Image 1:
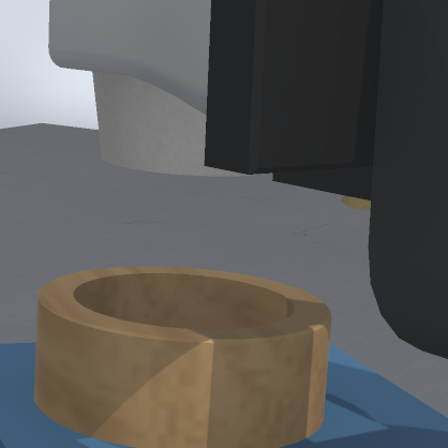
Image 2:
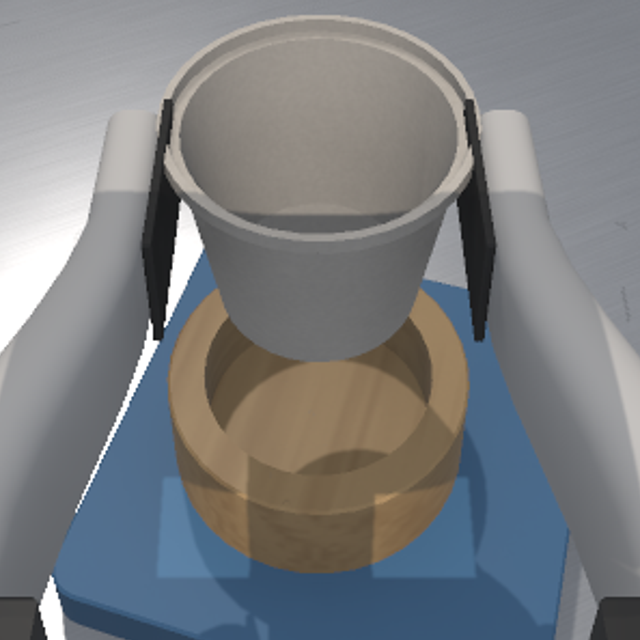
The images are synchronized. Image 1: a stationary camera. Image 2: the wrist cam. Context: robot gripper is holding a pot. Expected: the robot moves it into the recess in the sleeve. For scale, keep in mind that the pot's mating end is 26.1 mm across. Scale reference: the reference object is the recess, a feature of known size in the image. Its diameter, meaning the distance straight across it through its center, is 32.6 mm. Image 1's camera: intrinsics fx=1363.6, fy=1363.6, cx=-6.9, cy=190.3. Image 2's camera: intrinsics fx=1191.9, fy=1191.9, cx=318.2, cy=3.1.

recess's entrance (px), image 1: [182, 299]
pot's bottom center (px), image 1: [191, 161]
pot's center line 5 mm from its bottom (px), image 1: [193, 127]
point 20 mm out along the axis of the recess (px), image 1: [190, 165]
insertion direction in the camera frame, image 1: [-0.03, 0.98, 0.17]
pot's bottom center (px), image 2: [318, 277]
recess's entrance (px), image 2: [318, 369]
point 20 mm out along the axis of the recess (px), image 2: [318, 279]
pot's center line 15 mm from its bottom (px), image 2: [318, 199]
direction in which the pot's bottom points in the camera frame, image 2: [0.00, 0.78, 0.62]
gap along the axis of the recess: 20.7 mm
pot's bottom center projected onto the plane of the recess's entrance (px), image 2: [318, 370]
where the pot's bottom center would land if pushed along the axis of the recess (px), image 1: [183, 299]
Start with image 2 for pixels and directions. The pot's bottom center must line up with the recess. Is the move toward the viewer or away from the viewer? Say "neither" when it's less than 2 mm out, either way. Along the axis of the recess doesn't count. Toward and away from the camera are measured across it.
neither
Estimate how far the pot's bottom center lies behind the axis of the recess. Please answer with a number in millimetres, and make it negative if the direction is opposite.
-0.1
